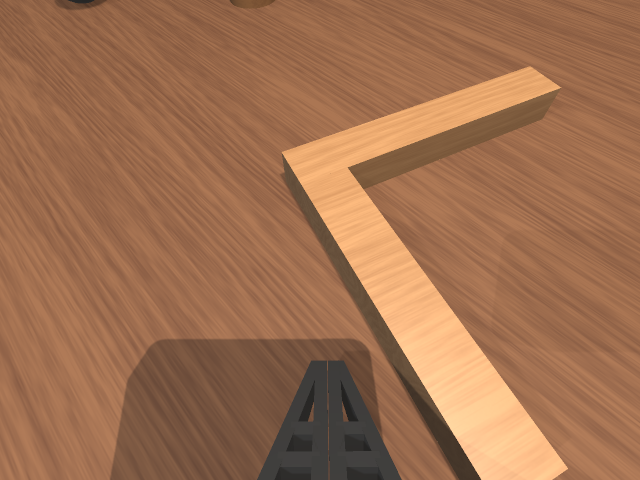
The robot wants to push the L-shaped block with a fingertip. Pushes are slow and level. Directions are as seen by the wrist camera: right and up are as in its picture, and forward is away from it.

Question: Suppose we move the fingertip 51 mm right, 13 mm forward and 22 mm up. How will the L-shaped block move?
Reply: It slides, and turns counterclockwise by about 20° (seen from above).

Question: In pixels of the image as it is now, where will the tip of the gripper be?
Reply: [479, 286]
